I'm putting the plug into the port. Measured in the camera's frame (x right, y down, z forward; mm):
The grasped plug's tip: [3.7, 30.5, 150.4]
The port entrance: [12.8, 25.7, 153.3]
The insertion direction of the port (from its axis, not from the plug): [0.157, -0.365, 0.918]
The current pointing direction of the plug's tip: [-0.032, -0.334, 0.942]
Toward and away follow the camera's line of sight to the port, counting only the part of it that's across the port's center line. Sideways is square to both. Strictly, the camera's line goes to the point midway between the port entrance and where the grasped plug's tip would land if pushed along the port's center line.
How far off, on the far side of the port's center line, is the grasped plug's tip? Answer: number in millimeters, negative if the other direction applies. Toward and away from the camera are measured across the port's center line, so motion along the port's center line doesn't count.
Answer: 5
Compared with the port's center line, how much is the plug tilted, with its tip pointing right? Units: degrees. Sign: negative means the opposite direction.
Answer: -10.4
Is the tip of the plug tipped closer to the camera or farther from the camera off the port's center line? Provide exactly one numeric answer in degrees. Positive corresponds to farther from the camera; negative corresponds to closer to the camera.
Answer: 3.8
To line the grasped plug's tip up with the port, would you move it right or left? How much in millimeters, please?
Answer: 8 mm right
